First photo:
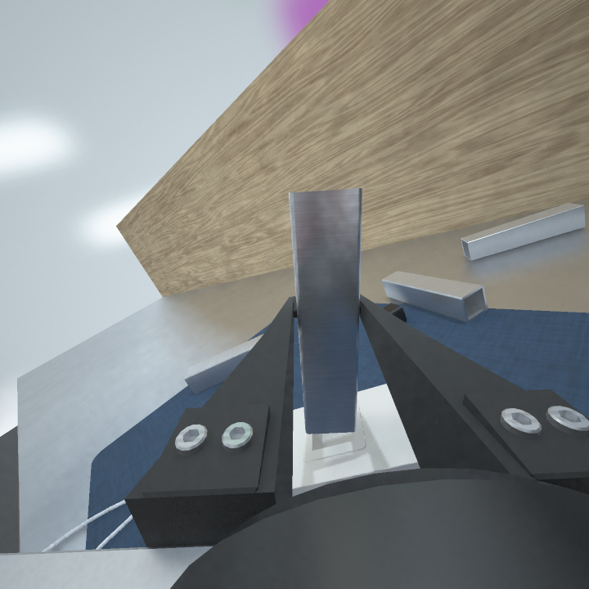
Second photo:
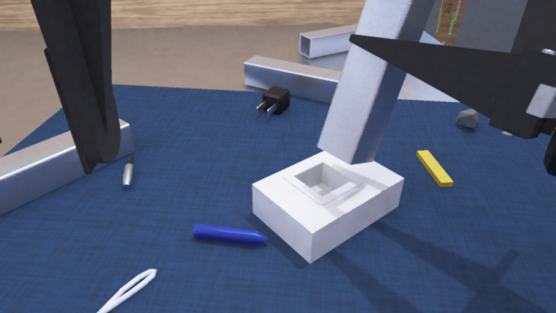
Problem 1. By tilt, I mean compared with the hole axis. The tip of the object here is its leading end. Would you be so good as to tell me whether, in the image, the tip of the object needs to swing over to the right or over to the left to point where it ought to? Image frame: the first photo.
It needs to swing 19° over to the right.
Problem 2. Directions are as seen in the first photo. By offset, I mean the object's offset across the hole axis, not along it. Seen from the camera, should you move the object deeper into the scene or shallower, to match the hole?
Deeper
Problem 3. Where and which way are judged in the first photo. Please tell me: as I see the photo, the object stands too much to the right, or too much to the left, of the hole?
Too much to the right
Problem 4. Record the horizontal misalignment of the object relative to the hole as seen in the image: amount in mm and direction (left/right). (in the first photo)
2.1 mm right
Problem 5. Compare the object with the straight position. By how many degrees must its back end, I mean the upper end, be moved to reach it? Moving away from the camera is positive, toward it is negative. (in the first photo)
+6°
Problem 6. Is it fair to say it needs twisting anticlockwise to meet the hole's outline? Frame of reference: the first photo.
No
